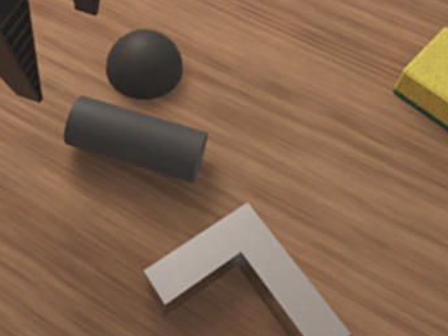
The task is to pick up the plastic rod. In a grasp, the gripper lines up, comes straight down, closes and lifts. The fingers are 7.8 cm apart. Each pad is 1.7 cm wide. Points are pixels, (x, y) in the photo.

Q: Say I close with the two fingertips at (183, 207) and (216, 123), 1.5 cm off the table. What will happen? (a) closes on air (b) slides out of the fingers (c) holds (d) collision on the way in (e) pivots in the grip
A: c
